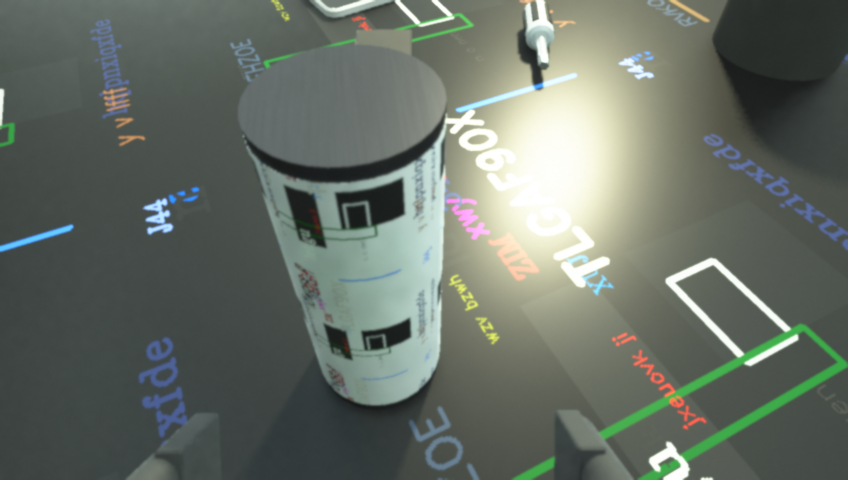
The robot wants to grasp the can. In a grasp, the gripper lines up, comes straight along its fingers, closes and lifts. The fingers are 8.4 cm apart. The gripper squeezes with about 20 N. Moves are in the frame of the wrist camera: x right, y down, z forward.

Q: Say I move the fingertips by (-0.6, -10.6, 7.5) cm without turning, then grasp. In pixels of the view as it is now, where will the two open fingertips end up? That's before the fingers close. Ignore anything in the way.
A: (278, 104) and (491, 102)

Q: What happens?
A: It's held firmly, and lifts cleanly.

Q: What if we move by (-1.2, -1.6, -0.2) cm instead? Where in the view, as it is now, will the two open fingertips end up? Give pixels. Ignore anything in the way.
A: (169, 389) and (507, 386)

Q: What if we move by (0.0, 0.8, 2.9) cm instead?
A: (257, 437) and (529, 435)
